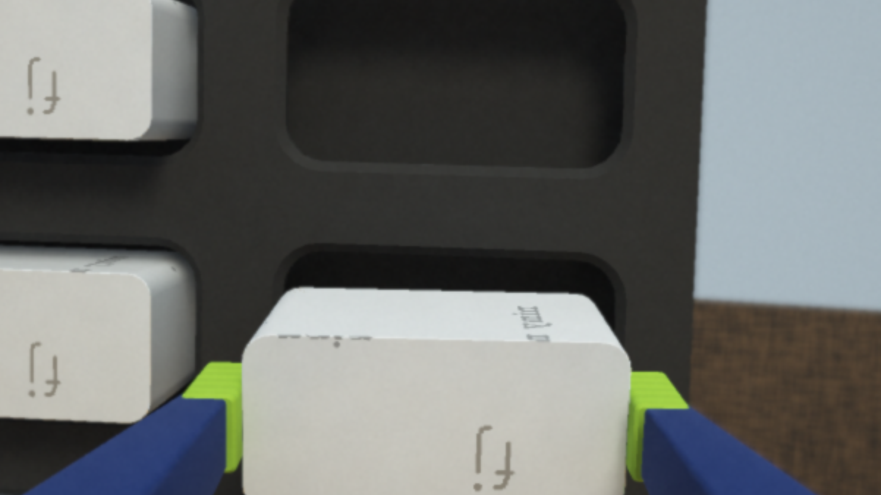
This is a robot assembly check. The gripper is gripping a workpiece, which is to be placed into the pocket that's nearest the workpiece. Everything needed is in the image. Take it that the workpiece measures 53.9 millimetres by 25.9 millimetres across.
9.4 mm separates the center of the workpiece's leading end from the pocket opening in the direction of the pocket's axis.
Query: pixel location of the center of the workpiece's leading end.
[436, 365]

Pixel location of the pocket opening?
[445, 345]

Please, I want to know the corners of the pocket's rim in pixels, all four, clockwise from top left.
[281, 251], [618, 262], [611, 441], [279, 425]

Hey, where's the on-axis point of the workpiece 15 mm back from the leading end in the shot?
[436, 396]

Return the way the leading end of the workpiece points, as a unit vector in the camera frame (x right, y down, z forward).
[-0.01, -0.13, 0.99]

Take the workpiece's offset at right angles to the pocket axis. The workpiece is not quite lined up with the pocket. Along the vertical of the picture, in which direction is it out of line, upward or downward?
Downward

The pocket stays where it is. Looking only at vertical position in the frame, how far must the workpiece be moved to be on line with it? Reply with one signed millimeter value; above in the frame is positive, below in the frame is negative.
+1.2 mm

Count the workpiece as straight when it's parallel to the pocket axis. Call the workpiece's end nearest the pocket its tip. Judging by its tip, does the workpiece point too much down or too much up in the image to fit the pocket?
up

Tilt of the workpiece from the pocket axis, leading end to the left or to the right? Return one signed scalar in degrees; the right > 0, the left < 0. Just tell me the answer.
-4
